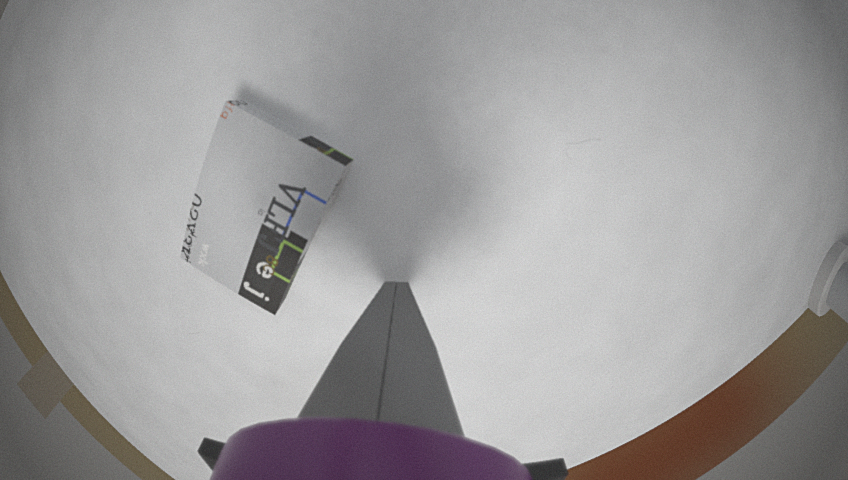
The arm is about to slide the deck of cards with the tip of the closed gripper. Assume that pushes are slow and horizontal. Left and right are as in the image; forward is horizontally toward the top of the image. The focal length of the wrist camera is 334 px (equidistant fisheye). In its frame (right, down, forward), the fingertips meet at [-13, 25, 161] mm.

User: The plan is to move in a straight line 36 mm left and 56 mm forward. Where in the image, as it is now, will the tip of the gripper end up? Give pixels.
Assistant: [312, 177]

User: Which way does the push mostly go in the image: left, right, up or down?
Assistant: up

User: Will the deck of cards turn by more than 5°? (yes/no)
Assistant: yes
